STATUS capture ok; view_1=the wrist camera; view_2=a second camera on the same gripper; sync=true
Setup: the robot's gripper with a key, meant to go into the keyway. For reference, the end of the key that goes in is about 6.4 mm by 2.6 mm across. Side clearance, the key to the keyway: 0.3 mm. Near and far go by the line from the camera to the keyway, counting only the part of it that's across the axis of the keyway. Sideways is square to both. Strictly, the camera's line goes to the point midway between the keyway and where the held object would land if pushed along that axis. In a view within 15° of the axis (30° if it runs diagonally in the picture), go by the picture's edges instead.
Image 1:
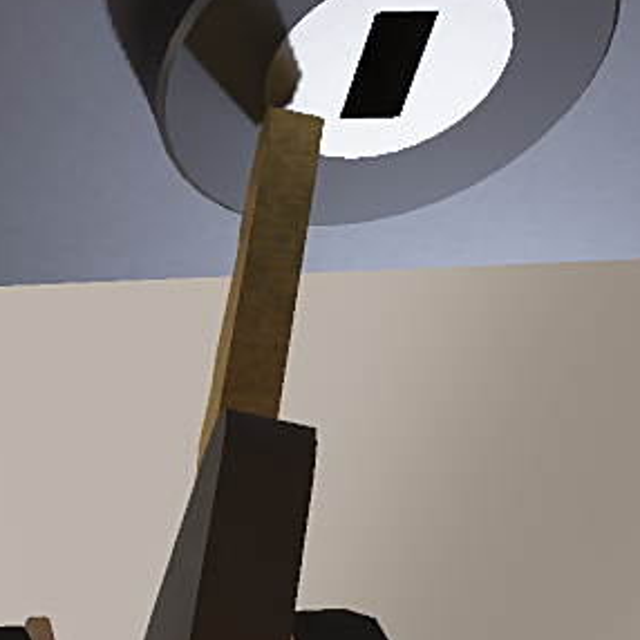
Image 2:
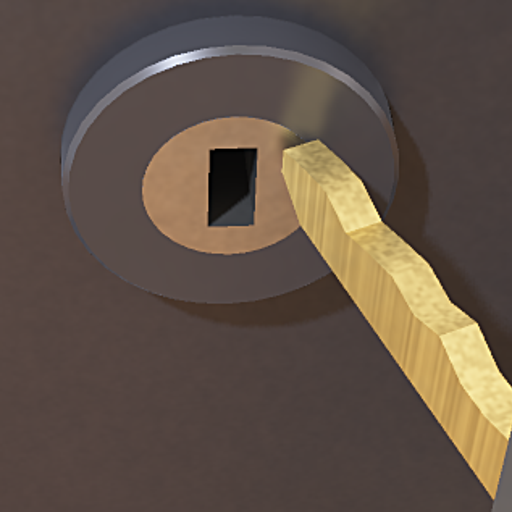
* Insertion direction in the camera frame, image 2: [-0.08, -0.79, 0.60]

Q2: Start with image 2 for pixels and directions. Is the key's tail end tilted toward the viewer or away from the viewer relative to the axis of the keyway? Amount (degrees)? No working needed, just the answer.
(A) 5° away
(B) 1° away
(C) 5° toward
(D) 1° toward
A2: A
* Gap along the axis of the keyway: 0.6 mm
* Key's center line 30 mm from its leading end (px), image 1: [216, 554]
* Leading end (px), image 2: [300, 155]

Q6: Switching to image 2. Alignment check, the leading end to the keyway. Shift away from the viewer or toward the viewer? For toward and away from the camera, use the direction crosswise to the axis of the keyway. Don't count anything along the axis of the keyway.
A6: Away
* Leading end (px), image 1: [289, 124]
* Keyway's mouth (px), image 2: [232, 187]
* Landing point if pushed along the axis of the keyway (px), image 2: [299, 149]

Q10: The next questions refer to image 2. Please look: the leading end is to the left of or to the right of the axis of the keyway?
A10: Right

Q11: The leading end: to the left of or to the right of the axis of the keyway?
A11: Right
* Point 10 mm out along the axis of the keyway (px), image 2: [245, 291]
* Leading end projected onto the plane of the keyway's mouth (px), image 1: [286, 116]
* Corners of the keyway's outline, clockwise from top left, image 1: [375, 11], [439, 8], [399, 117], [337, 119]
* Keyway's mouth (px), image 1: [387, 65]
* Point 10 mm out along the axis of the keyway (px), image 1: [445, 203]

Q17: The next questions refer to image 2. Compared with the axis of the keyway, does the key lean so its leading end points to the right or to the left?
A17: Left

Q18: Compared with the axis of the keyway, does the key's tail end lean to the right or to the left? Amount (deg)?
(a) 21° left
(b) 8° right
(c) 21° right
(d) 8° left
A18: c

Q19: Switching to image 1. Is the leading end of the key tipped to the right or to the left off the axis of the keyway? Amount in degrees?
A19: Right, 17°

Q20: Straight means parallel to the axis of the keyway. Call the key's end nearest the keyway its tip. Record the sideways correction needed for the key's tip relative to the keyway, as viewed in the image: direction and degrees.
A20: Left, 17°

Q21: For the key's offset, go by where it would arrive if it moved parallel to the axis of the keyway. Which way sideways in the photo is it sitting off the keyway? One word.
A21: left

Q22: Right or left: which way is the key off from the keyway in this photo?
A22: It's off to the left.

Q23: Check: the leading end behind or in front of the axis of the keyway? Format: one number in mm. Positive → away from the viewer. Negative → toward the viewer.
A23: 0.6

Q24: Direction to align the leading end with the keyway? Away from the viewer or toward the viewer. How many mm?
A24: Toward, 0.6 mm
